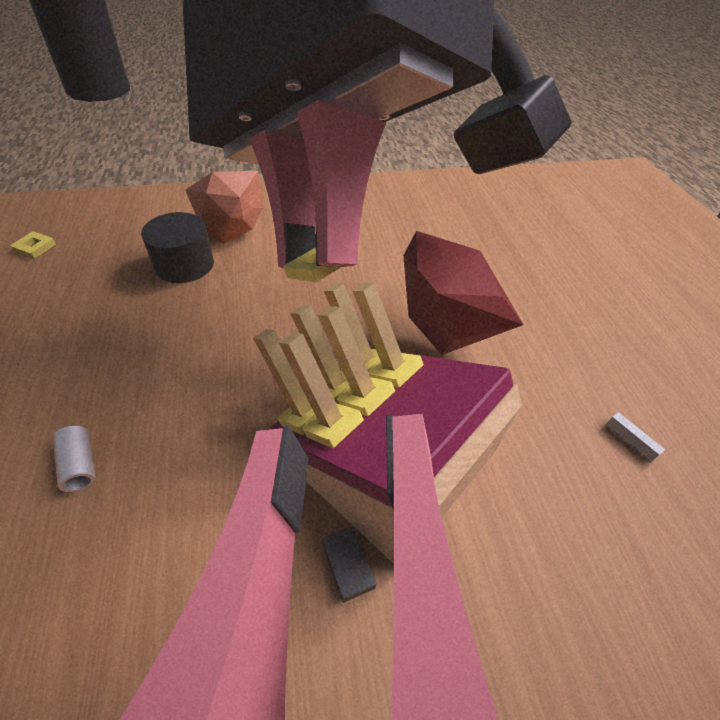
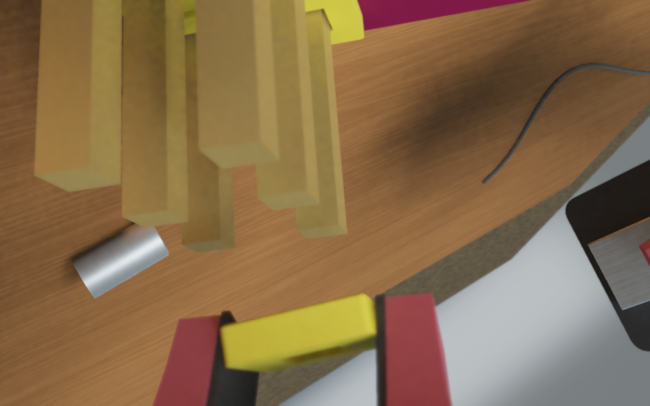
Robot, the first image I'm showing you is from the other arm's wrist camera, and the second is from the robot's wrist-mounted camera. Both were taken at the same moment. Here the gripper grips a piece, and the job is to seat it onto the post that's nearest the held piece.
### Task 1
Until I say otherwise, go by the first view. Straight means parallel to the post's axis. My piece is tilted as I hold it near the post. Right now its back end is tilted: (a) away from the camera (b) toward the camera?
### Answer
b
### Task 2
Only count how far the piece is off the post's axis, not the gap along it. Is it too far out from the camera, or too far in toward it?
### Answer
Too far in toward the camera, 1 mm.
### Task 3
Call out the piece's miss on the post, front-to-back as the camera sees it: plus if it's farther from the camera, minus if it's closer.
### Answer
-1 mm
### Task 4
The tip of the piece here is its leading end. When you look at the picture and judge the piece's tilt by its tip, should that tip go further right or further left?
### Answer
The tip should go further right.
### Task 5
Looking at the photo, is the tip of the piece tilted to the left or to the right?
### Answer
To the left.
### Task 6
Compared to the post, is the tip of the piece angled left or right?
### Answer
Left.
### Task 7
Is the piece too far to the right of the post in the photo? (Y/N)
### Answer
Y
